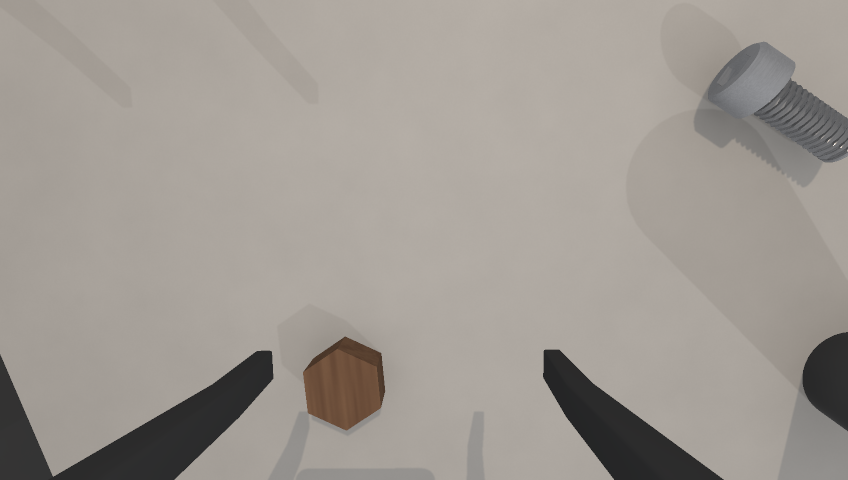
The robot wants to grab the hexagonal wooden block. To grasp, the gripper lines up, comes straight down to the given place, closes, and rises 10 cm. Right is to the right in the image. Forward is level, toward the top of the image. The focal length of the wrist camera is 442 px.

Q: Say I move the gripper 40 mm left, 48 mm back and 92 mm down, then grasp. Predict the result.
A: It's held firmly, and lifts cleanly.
